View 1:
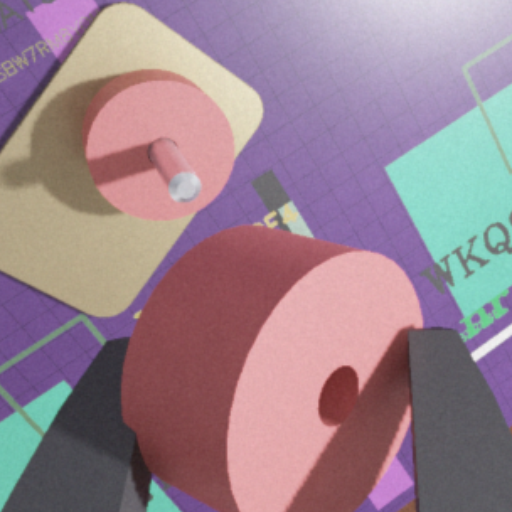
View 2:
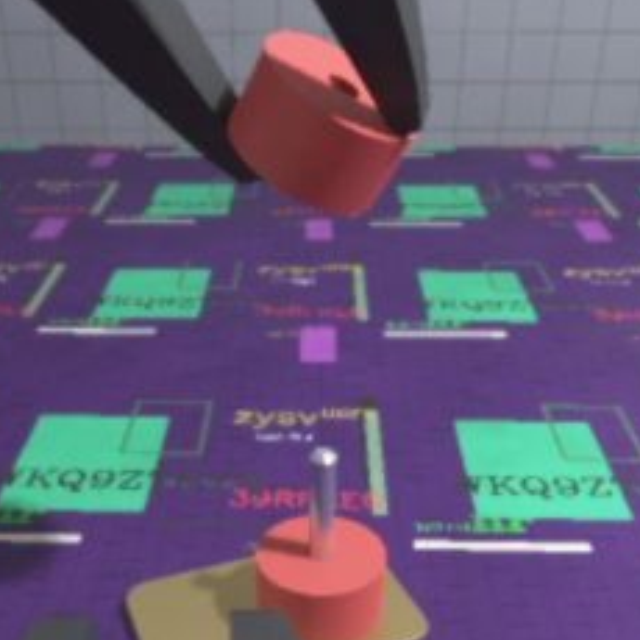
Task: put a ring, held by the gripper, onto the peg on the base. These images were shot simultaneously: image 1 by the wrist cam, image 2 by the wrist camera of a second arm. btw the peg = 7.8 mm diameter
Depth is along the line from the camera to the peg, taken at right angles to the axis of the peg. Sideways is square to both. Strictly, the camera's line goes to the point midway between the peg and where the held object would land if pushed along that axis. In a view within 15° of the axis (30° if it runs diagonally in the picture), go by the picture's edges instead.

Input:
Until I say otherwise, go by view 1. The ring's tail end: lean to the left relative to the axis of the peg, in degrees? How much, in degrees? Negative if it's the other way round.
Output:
-28.5
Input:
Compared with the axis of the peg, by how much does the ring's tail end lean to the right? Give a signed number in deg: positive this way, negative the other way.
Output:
+28.5
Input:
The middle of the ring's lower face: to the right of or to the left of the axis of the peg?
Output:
left
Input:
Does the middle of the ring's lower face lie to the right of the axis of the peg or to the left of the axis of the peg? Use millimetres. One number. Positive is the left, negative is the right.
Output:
+6.8
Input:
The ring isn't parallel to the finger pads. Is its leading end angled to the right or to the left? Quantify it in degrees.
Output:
51.0 deg left
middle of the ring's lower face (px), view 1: (234, 355)
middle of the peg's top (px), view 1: (186, 189)
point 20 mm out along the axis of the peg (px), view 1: (202, 215)
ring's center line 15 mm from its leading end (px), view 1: (307, 383)
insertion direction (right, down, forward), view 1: [-0.38, -0.30, 0.87]
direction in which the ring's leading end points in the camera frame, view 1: [-0.79, -0.16, 0.59]
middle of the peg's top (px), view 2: (323, 451)
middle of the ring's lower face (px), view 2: (302, 161)
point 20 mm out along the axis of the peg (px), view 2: (324, 389)
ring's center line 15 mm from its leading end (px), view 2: (331, 107)
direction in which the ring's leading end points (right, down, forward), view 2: [-0.45, 0.62, 0.65]
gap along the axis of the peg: 81.3 mm
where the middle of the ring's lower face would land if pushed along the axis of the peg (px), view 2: (300, 447)
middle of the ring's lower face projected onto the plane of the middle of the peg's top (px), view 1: (157, 198)
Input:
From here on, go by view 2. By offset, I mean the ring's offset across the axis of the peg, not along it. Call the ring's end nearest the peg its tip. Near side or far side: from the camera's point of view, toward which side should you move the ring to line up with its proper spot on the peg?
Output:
Near side
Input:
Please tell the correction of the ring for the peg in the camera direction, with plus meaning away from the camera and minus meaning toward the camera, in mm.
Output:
-2.1 mm
